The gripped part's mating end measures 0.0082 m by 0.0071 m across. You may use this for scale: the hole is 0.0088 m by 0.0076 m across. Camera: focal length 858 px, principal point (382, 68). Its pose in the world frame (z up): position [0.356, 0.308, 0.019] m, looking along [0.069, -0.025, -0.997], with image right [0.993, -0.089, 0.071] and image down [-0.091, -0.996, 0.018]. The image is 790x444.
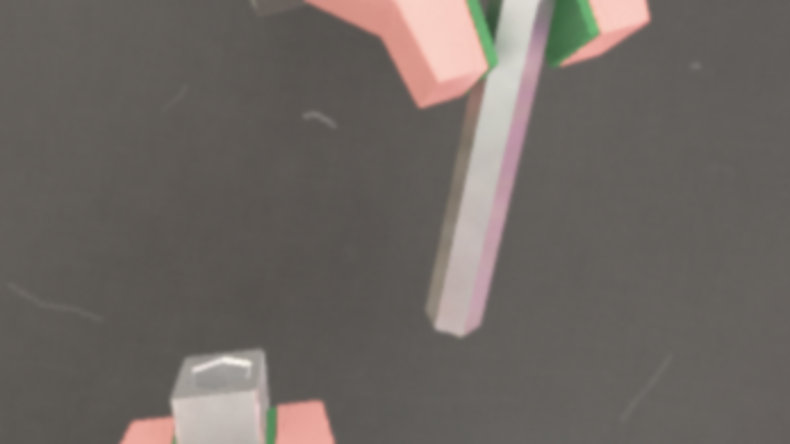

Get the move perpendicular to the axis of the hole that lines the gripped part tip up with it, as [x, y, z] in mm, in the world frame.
[-33.7, -0.5, 6.0]

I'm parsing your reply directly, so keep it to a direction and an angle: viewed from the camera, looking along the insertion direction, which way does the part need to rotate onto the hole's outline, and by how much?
clockwise 13°

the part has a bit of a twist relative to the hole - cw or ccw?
ccw

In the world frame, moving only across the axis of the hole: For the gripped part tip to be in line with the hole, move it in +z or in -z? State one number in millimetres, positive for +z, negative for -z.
+6.0

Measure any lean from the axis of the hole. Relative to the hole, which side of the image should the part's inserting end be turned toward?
Right

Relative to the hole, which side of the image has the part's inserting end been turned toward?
Left

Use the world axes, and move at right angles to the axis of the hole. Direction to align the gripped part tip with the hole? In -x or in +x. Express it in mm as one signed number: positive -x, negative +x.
+33.7

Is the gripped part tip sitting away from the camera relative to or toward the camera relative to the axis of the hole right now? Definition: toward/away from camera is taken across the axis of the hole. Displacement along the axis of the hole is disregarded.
away

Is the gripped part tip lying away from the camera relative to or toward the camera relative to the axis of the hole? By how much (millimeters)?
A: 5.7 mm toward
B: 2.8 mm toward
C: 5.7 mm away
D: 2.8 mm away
C

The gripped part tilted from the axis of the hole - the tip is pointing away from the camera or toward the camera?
away

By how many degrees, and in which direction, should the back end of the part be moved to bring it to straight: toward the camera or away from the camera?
18°, away from the camera

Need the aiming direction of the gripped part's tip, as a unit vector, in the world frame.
[-0.20, -0.91, -0.37]
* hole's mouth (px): (219, 373)
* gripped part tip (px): (452, 319)
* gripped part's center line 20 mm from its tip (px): (477, 204)
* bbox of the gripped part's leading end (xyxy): [430, 305, 474, 335]
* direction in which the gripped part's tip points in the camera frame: [-0.14, 0.91, 0.38]
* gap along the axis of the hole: 1.3 mm
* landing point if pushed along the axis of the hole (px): (452, 328)
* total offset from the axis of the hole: 34.2 mm
